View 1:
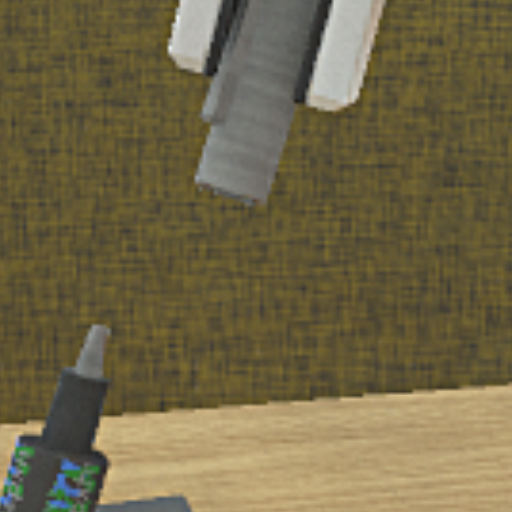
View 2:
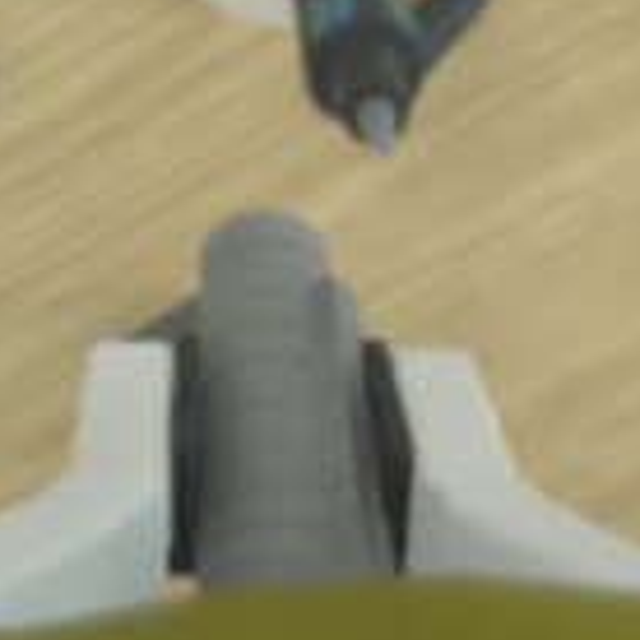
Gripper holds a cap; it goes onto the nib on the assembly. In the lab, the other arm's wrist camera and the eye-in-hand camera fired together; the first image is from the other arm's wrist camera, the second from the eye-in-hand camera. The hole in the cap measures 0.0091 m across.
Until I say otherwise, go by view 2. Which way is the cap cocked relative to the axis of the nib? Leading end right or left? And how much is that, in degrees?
1 degree right
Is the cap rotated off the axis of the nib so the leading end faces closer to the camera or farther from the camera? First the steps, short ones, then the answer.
If it were straight, the cap would be seen about 31° from end-on
It's seen about 39° from end-on
Its tail end leans 39 - 31 = 8° farther from the camera, so its leading end points closer to the camera
So: closer
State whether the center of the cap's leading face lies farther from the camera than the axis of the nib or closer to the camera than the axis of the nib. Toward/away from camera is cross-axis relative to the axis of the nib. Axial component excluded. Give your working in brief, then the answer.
View 2: leading end at (264, 258), nib at (383, 147)
View 1: leading end at (229, 195), nib at (100, 326)
Let g be the gap along the axis, d the offset away from view 2's camera, and s the offset to the right in view 2
s ≈ -12.8 mm
In view 2 it looks 6.9 mm out along the axis: 0.46 g + 0.88 d + 0.09 s = 6.9
In view 1 it looks 23.9 mm out along the axis: 0.99 g + 0.12 d = 23.9
Solving: g = 24.6 mm, d = -3.7 mm
So: closer
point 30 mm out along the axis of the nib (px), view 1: (157, 135)
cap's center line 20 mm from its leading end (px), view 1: (269, 68)
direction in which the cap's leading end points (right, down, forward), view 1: [-0.30, 0.95, -0.11]
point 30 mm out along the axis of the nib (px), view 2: (424, 307)
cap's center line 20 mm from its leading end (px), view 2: (272, 427)
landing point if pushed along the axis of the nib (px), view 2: (256, 134)
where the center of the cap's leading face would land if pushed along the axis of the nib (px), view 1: (182, 353)
